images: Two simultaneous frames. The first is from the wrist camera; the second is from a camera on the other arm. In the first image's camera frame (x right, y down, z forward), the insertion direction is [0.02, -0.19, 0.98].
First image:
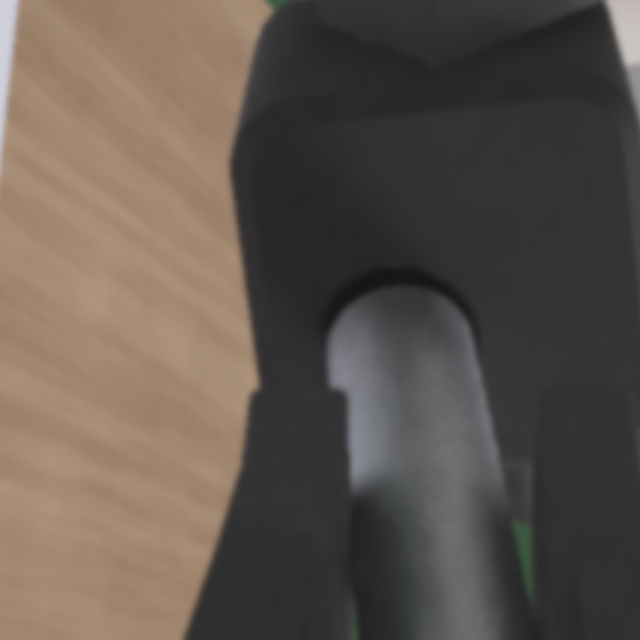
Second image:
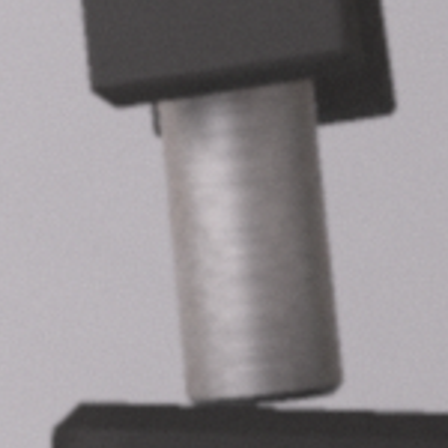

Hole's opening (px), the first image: (398, 342)
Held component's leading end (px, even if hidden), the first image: (398, 345)
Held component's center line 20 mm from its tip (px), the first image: (423, 495)
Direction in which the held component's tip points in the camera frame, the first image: [-0.08, -0.30, 0.95]
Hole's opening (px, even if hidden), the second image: (264, 412)
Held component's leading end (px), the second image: (266, 400)
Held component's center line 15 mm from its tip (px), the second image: (246, 202)
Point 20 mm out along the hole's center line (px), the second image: (271, 150)
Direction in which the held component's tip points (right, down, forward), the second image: [0.10, 0.98, -0.18]
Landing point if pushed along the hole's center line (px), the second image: (265, 412)
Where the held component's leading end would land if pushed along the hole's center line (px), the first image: (398, 340)
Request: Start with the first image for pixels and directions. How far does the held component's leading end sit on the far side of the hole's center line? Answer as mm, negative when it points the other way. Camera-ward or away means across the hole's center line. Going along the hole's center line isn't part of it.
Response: -0.2
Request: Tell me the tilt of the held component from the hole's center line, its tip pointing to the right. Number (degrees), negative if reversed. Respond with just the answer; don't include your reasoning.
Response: -6
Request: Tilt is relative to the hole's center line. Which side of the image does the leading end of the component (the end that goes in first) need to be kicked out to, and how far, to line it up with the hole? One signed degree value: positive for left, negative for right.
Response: -6°
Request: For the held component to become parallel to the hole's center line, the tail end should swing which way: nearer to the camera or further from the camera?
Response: Nearer
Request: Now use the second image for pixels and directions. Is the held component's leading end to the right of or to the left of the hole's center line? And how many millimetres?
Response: Right, 0.1 mm
